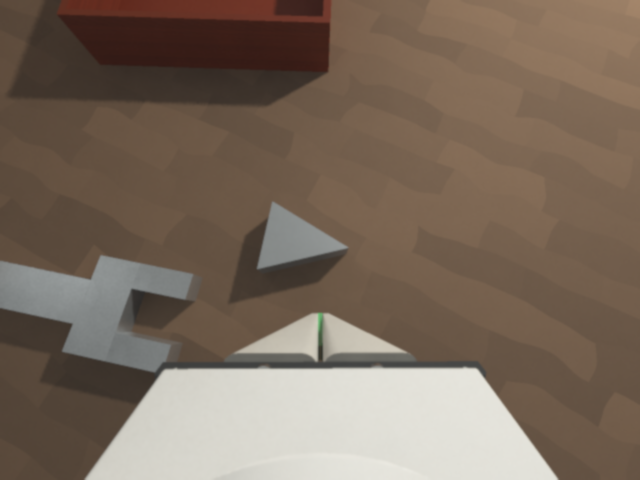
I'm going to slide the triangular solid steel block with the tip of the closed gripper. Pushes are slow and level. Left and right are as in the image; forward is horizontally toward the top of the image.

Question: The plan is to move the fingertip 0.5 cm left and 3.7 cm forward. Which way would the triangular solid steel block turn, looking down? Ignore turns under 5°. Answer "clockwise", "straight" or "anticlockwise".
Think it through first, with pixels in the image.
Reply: The push goes from [320, 319] to [311, 244].
In the image, it goes mostly up.
The center of mass is at [293, 242].
The push's line passes right of the center of mass.
Pushing up, right of the center of mass, turns it counterclockwise.
Answer: anticlockwise

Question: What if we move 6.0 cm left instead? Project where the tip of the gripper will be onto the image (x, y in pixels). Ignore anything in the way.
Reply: [193, 319]

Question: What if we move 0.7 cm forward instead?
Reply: [320, 304]
